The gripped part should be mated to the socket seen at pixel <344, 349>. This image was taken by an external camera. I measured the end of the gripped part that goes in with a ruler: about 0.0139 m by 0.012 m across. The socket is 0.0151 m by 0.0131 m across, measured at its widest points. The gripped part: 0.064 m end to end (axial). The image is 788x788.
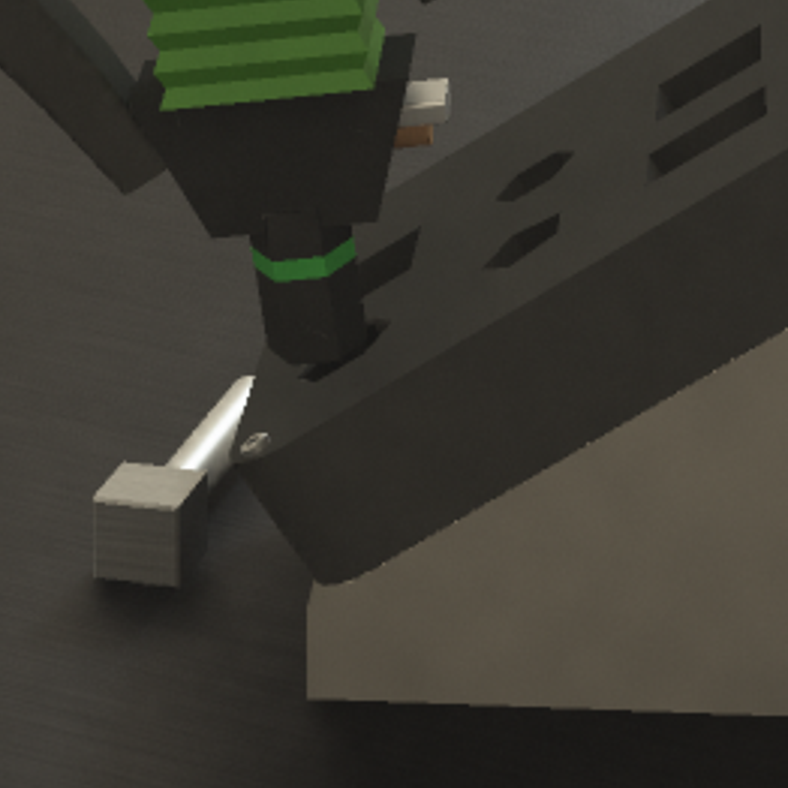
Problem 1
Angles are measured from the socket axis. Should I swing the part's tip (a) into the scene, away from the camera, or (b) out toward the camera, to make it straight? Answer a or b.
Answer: b
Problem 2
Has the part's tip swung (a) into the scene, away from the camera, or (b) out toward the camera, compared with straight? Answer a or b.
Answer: a
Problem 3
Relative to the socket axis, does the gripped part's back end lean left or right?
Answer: right
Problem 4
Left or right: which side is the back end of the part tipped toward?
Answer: Right
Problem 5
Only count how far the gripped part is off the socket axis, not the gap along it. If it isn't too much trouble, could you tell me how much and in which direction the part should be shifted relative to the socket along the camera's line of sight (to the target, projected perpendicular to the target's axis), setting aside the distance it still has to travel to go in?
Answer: 16.3 mm away from the camera
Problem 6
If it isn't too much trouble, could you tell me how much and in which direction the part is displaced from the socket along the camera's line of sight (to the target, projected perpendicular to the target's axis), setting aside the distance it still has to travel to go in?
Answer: 16.3 mm toward the camera
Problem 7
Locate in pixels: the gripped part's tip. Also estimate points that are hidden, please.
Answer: (318, 345)
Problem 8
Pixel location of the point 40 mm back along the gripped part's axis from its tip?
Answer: (275, 74)
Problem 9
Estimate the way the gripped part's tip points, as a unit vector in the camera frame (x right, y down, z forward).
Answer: [0.10, 0.92, 0.37]
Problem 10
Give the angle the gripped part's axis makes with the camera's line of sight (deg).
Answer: 66 deg
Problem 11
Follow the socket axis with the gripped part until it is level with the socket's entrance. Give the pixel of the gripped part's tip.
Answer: (346, 384)
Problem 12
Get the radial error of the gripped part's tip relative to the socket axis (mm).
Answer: 16.5 mm
